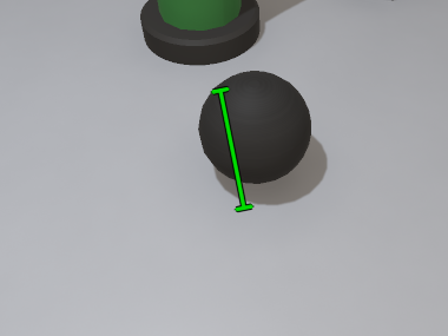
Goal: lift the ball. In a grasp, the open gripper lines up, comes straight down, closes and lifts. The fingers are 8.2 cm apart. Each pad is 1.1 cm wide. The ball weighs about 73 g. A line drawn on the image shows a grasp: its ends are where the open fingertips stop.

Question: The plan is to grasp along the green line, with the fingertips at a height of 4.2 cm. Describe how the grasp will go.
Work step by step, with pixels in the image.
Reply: Open fingertips: (220, 90) and (244, 207)
Way in: a finger hits the ball at (228, 78).
Answer: A finger hits the ball on the way in.
